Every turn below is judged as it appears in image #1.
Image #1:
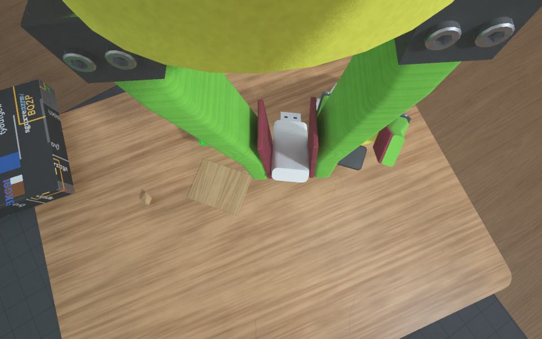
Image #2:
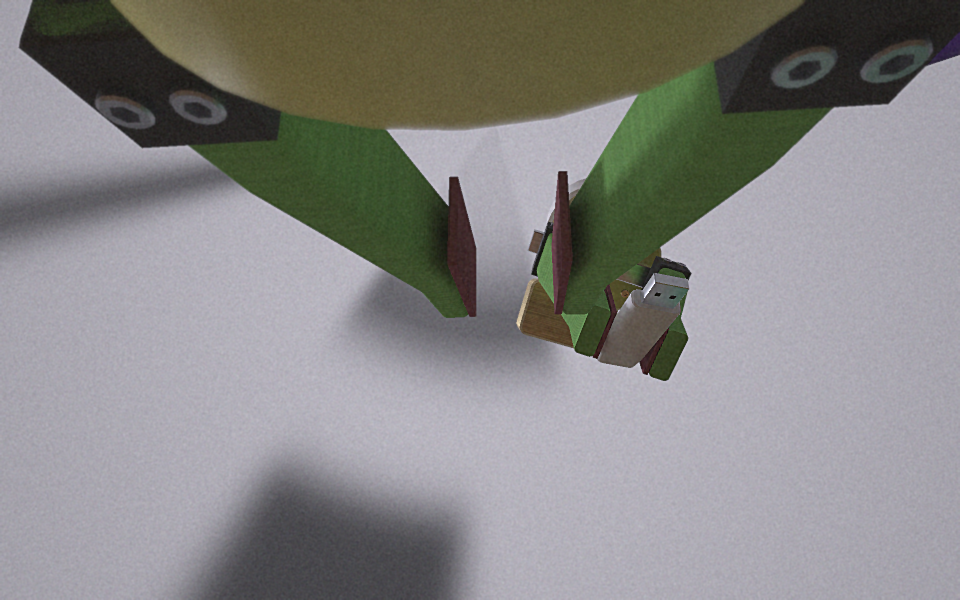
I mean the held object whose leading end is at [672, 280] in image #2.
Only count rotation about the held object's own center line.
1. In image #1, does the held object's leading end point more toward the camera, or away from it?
away
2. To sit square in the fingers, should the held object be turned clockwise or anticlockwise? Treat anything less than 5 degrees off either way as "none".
anticlockwise
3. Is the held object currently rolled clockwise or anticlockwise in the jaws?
clockwise
